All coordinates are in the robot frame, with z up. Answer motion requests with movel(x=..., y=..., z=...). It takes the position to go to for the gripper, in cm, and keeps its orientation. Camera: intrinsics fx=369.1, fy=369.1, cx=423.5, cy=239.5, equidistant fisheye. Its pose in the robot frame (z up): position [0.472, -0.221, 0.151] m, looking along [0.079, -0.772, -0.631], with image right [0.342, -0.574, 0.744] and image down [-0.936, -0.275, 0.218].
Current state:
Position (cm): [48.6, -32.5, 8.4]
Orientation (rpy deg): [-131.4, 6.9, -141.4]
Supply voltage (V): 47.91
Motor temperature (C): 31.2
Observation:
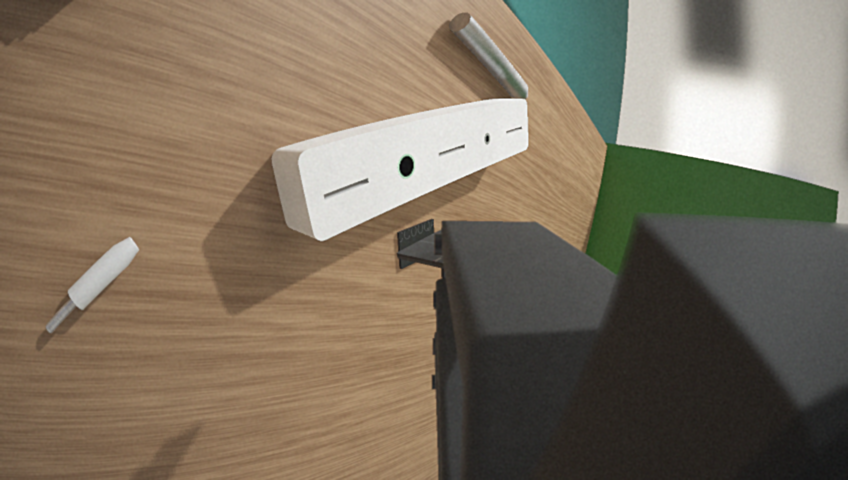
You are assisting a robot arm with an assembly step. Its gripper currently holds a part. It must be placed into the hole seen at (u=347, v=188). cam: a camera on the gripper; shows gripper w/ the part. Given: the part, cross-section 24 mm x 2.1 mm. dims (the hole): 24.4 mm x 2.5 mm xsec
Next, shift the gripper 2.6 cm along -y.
movel(x=48.6, y=-35.1, z=8.4)
